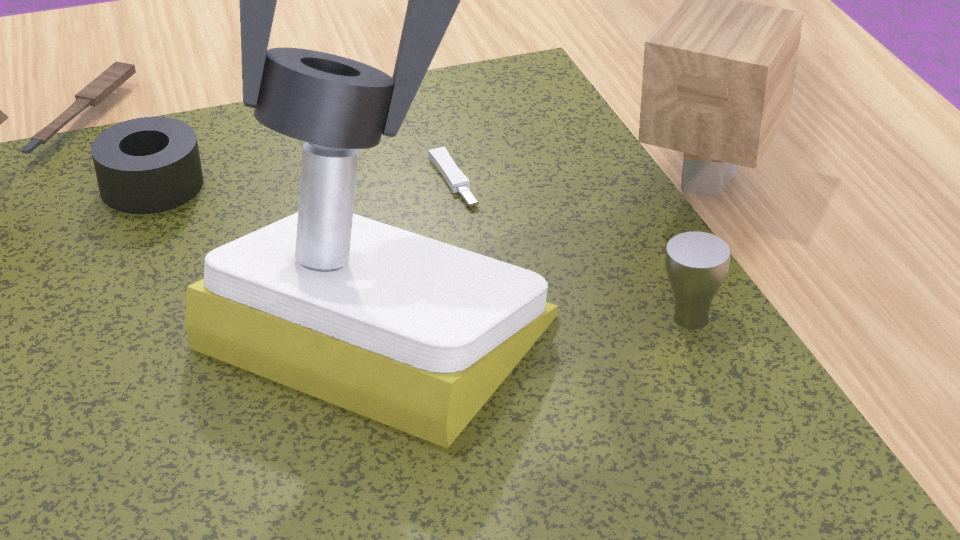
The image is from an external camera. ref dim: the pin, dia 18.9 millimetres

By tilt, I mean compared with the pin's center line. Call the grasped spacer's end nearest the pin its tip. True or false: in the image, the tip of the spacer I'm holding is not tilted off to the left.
False
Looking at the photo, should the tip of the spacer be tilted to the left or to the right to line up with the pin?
To the right.
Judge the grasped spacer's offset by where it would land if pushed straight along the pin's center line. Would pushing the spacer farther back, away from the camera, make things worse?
No
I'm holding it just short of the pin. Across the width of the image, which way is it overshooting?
To the left.
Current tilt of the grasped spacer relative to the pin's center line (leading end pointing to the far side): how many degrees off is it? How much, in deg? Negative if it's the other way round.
-3.6
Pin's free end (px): (331, 143)
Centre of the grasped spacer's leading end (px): (317, 127)
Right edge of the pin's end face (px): (353, 145)
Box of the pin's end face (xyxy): [308, 135, 353, 150]
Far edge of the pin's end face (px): (331, 136)
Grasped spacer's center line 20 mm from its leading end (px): (329, 69)
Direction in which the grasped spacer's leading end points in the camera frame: [-0.24, 0.92, 0.31]
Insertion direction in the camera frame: [-0.12, 0.91, 0.39]
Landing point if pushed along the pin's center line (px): (315, 149)
